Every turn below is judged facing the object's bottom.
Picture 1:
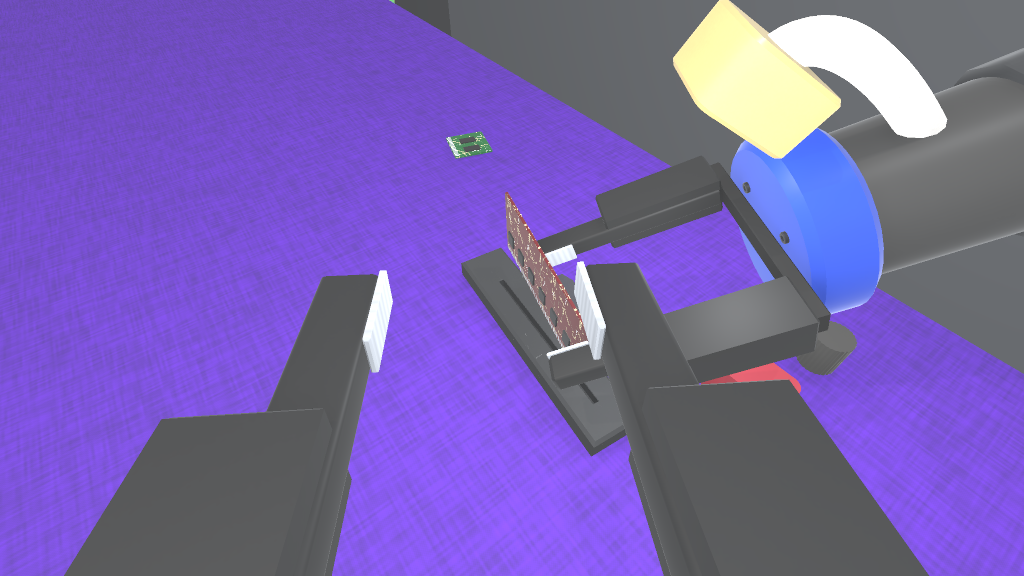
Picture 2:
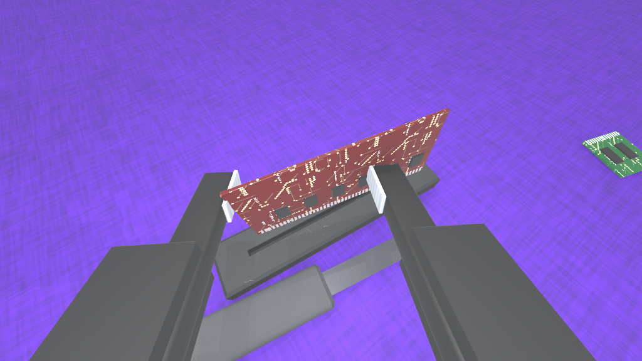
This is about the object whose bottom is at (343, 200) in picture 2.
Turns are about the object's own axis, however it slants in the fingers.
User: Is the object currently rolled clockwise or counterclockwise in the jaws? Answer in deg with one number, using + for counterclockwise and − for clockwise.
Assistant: -17
